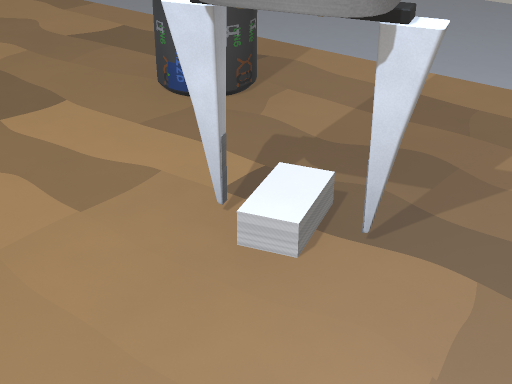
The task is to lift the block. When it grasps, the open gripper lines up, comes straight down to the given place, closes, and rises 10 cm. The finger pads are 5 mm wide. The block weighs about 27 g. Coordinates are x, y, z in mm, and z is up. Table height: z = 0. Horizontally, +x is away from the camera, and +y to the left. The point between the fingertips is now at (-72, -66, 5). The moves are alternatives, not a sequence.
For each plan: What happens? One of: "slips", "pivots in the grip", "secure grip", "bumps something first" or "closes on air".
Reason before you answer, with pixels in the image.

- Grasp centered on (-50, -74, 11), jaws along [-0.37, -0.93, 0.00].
Open fingertips: (241, 173) and (374, 197)
Their height above the table: 11 mm
Way in: clear.
The fingers overlap it by 7 mm from their tips.
Width at the pads: 29 mm
Once gripped, the pads press on it head-on.
Weight: about 27 g
Center of mass: (287, 206), 22 mm horizontally from the middle of where it's gripped
The pads can hold that.
Answer: secure grip

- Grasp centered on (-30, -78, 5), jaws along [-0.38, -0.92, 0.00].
Open fingertips: (250, 166) and (376, 189)
Their height above the table: 5 mm
Way in: clear.
Between the pads: nothing. They close 11 mm to the side of it.
Answer: closes on air

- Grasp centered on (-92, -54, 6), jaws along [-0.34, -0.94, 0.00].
Open fingertips: (197, 222) and (342, 251)
Their height above the table: 6 mm
Way in: clear.
The fingers overlap it by 12 mm from their tips.
Width at the pads: 29 mm
Once gripped, the pads press on it head-on.
Weight: about 27 g
Center of mass: (287, 206), 24 mm horizontally from the middle of where it's gripped
The pads can hold that.
Answer: secure grip
